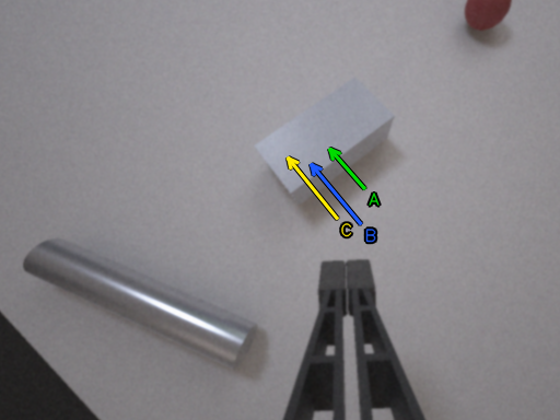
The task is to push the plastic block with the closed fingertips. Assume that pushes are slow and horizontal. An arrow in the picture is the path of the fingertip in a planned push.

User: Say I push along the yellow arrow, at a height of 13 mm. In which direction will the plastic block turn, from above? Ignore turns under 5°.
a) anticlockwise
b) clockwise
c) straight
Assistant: b
